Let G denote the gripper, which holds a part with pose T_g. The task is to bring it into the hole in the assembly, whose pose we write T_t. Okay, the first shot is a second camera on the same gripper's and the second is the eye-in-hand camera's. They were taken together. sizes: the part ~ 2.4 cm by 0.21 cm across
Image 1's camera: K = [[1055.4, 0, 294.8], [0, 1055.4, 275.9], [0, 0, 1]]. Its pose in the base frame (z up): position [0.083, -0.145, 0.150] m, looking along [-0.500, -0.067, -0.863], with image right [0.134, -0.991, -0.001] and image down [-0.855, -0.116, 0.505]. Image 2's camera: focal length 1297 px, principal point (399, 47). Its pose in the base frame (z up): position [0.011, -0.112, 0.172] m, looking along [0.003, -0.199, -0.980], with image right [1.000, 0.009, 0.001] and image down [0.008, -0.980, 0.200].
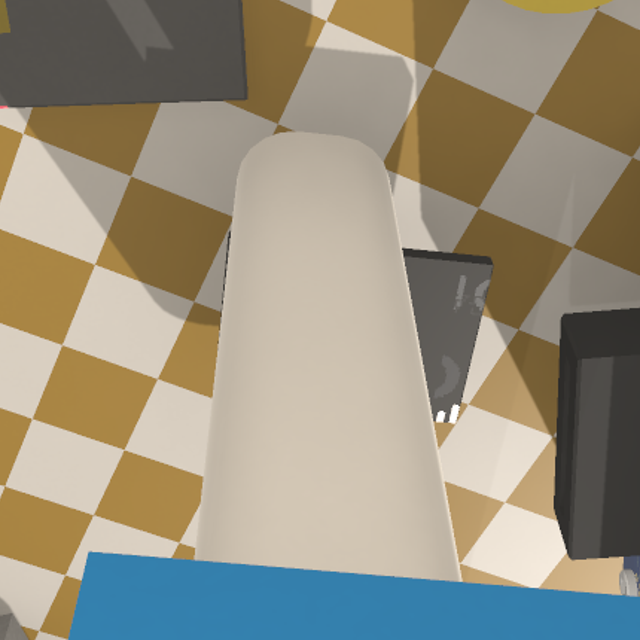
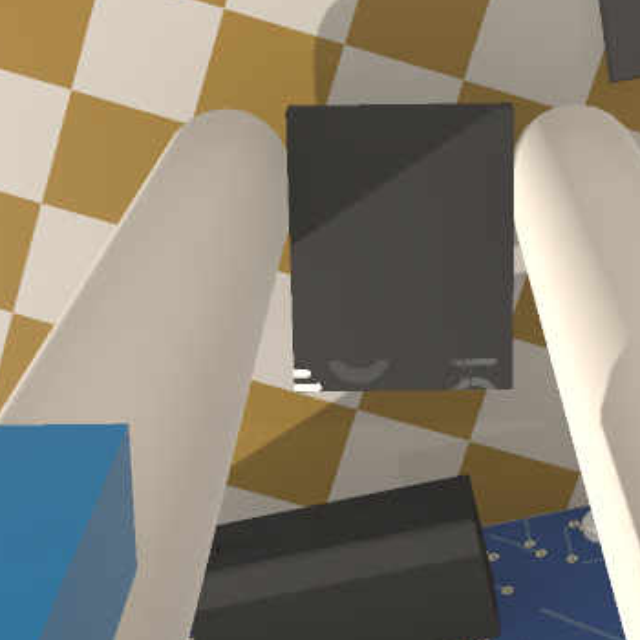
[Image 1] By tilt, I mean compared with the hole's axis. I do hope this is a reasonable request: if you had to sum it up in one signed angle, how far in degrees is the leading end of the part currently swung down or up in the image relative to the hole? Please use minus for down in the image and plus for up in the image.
-9°

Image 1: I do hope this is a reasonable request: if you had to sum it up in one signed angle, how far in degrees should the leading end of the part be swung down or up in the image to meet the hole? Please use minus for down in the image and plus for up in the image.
+9°

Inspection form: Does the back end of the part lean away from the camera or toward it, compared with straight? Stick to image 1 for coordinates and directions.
The back end leans 7° toward the camera.

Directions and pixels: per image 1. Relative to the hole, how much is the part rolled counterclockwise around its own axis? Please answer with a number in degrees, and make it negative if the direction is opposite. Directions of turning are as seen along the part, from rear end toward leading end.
0
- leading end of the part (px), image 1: (473, 343)
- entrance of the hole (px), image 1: (564, 440)
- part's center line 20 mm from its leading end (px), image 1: (316, 328)
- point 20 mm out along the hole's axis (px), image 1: (404, 452)
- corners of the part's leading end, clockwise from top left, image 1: (491, 256), (494, 265), (456, 423), (454, 413)
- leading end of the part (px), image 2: (403, 386)
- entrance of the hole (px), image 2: (326, 524)
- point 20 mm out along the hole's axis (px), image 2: (282, 354)
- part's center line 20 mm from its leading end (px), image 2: (401, 214)
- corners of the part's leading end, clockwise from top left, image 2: (295, 384), (511, 381), (512, 389), (294, 392)
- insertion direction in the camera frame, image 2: [0.22, 0.96, 0.19]
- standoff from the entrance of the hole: 10.2 mm
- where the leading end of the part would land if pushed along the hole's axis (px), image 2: (423, 468)
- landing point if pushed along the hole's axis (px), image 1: (554, 337)

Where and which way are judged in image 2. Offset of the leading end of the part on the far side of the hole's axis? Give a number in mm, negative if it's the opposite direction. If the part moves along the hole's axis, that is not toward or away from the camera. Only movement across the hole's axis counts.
5.7
